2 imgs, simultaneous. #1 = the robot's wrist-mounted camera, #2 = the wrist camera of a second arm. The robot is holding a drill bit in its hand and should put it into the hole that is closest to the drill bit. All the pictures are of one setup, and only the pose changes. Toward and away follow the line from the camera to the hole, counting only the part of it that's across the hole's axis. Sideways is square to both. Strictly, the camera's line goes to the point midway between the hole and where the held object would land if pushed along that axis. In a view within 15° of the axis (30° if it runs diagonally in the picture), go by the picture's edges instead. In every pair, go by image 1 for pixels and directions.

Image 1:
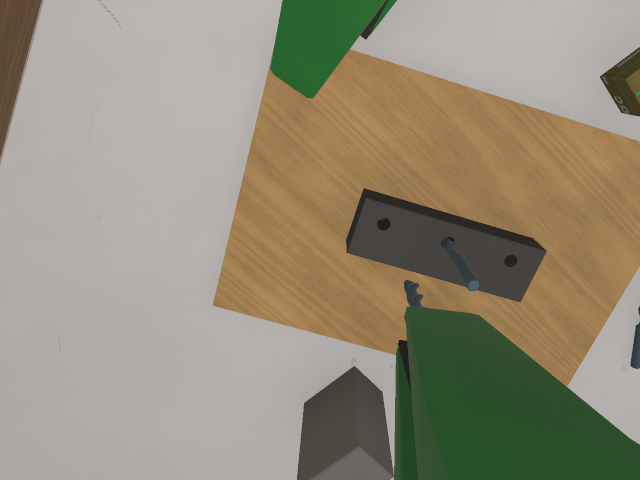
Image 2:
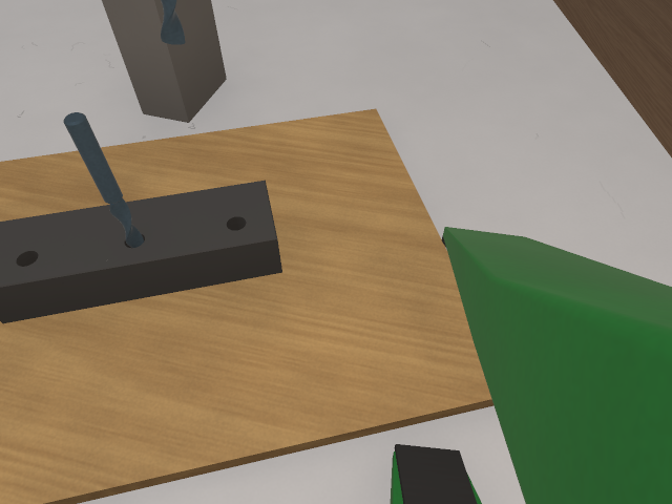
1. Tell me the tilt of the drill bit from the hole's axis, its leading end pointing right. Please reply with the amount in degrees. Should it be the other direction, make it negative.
+1
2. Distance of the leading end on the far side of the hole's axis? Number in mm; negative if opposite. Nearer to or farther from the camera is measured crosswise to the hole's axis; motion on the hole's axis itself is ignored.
+2.4
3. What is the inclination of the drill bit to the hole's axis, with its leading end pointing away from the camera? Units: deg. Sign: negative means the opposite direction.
+12
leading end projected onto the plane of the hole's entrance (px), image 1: [392, 226]

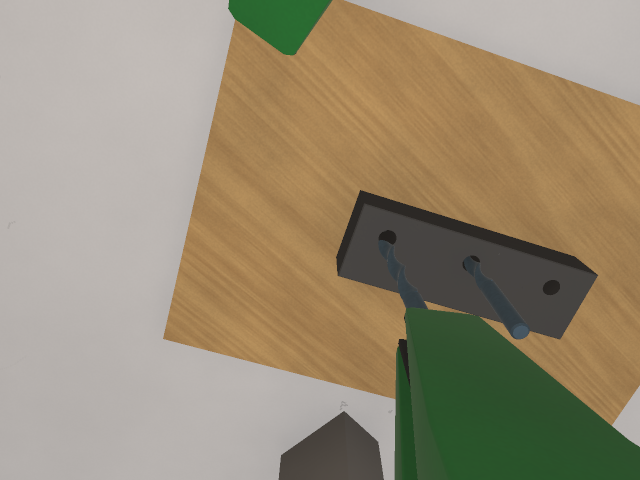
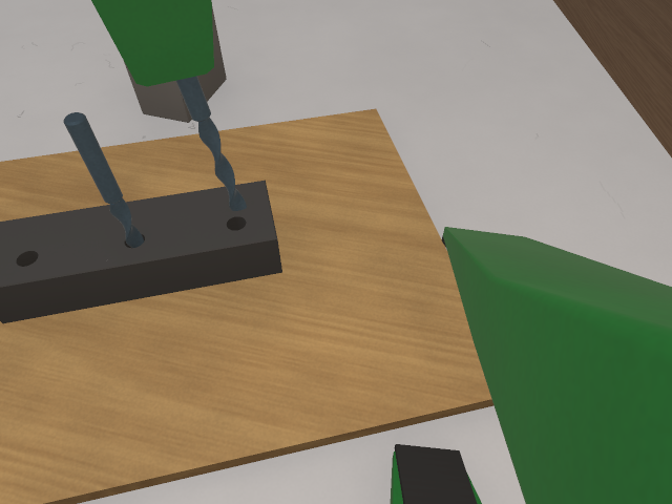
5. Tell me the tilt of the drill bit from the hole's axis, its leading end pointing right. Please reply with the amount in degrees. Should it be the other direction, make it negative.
-4
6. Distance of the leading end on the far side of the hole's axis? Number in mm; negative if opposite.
-1.1
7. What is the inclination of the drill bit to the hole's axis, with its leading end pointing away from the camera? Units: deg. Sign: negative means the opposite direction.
-7
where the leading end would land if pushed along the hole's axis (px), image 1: [382, 237]

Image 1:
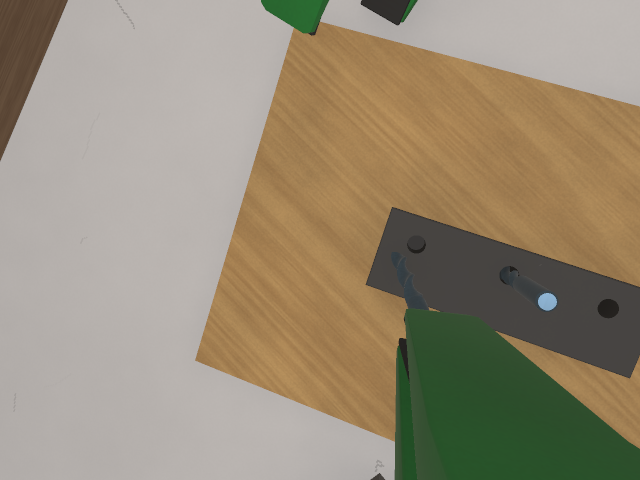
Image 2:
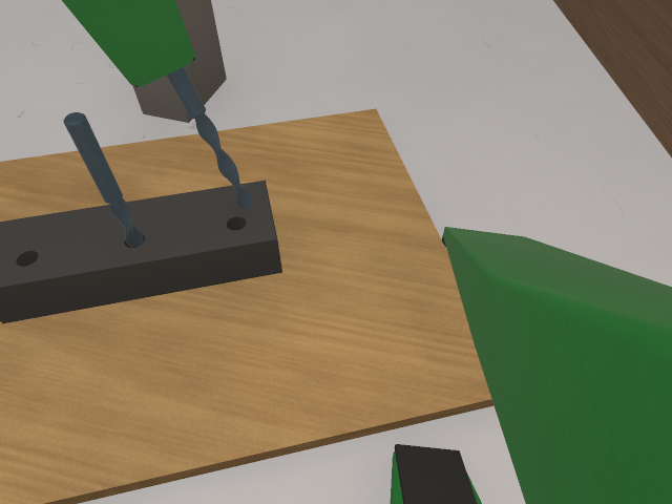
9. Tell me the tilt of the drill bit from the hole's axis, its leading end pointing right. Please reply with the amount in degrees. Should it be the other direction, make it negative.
-10
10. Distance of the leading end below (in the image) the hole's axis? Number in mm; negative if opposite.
+3.8
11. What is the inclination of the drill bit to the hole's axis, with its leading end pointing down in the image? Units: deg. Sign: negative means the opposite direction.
-18
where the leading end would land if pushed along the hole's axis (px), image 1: [398, 255]

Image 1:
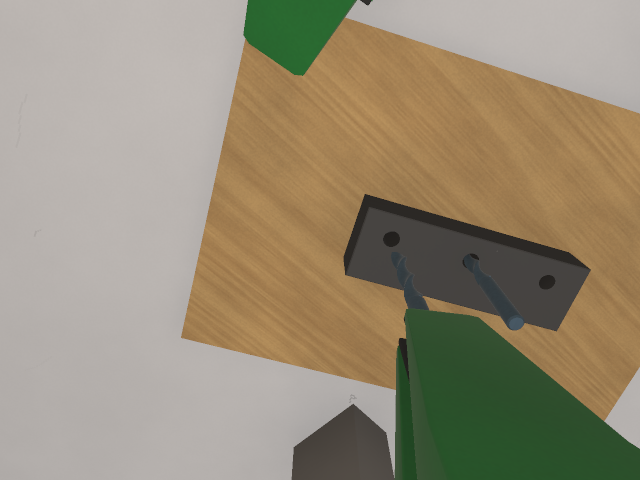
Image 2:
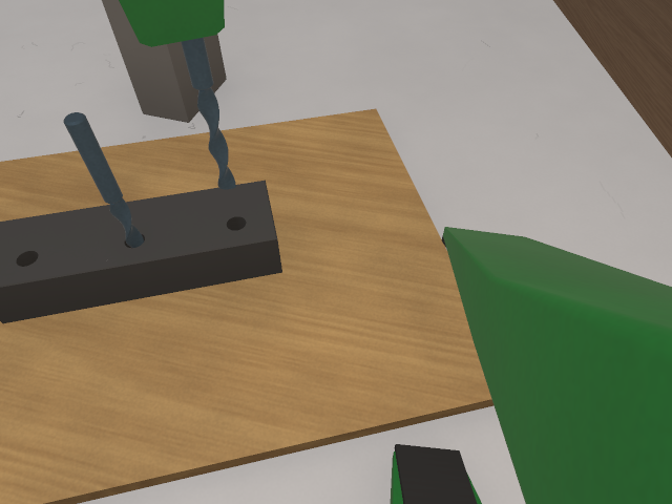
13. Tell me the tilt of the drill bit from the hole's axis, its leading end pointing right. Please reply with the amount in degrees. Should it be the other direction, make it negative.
0
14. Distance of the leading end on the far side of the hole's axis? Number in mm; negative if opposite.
0.0
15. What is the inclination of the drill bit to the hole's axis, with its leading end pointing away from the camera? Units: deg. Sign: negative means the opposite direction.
0
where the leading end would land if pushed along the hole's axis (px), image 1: [391, 239]
